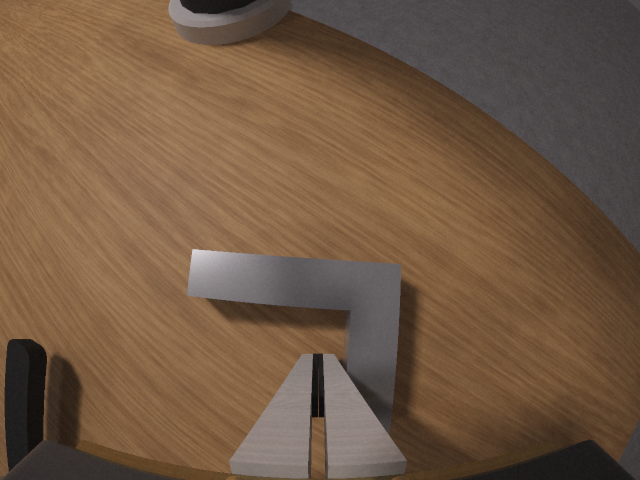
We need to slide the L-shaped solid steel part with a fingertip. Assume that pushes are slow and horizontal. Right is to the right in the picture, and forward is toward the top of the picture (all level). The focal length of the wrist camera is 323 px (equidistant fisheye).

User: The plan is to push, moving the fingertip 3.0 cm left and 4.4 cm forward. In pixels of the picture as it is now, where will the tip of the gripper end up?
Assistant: (252, 265)

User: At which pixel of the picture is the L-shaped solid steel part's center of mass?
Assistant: (322, 321)

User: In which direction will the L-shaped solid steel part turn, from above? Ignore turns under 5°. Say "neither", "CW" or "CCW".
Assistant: CW
